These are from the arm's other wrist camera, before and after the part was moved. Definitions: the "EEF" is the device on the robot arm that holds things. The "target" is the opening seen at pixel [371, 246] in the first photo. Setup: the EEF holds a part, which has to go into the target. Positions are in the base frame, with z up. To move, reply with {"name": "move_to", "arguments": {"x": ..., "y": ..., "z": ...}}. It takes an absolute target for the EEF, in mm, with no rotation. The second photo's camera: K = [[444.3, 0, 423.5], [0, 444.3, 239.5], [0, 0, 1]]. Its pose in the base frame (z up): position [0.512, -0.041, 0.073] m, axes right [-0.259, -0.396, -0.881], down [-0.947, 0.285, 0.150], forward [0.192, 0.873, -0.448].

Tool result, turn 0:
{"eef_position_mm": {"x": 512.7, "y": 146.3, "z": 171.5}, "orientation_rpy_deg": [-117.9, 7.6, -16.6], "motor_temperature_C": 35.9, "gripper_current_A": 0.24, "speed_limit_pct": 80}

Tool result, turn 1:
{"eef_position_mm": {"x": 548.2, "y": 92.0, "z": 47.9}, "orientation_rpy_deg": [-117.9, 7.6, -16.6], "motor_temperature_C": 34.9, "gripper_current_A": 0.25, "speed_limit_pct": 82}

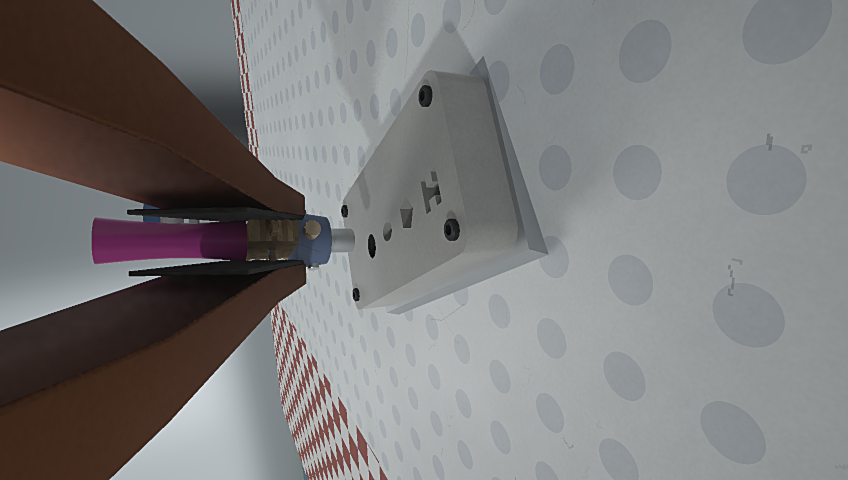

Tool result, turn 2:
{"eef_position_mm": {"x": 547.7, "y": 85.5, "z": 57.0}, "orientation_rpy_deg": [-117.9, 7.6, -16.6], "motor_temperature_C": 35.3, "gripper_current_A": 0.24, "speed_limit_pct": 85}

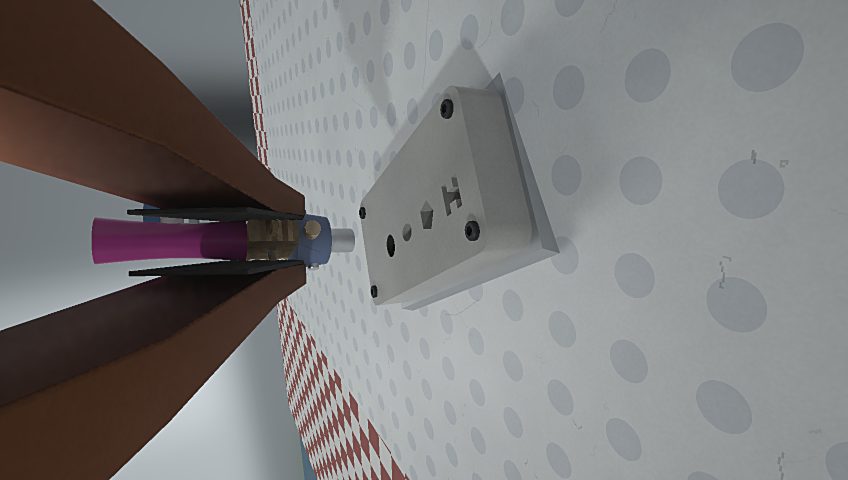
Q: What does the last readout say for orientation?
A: [-117.9, 7.6, -16.6]
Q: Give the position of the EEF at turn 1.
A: {"x": 548.2, "y": 92.0, "z": 47.9}
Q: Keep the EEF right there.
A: {"name": "move_to", "arguments": {"x": 547.7, "y": 85.5, "z": 57.0}}
